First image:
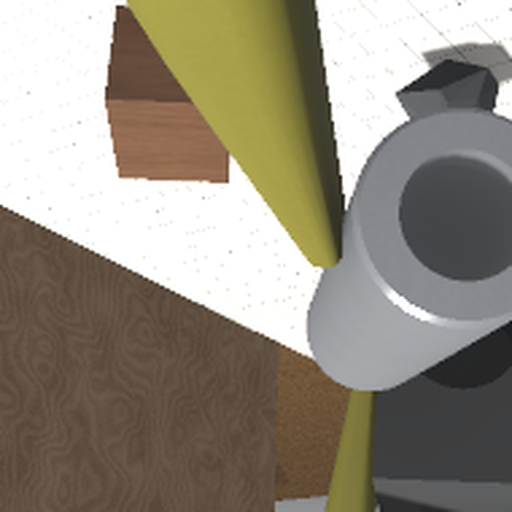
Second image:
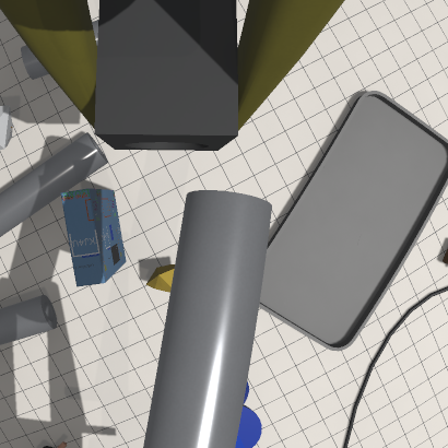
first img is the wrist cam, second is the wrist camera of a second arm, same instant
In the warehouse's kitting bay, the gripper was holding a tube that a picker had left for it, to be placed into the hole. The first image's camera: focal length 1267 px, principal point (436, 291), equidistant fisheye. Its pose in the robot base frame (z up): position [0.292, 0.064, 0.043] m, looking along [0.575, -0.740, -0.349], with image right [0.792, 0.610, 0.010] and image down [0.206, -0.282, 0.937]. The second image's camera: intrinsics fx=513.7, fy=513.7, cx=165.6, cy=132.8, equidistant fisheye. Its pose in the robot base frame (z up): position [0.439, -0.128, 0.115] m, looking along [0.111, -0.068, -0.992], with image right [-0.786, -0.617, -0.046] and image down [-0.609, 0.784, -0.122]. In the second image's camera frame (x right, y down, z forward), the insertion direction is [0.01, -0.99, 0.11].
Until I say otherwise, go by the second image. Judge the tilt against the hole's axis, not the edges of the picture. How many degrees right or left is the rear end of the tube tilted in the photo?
8° left.

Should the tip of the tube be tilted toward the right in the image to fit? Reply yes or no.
no

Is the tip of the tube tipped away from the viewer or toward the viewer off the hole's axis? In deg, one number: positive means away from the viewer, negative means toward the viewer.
13

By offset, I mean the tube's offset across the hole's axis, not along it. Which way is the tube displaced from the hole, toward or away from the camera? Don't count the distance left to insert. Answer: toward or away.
toward

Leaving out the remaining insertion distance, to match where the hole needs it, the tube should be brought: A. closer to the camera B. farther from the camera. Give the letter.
B
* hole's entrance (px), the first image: (463, 330)
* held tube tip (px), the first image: (370, 327)
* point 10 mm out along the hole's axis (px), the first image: (464, 314)
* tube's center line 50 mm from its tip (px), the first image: (400, 291)
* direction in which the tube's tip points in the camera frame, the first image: [-0.15, 0.14, 0.98]
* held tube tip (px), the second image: (229, 201)
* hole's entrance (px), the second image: (166, 146)
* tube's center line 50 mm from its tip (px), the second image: (203, 369)
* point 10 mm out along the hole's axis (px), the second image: (166, 178)
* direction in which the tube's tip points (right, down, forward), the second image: [0.16, -0.93, 0.32]
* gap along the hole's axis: 17 mm
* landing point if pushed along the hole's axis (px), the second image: (229, 145)
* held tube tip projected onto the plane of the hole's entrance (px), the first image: (373, 353)

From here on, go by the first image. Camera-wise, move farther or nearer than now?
Farther
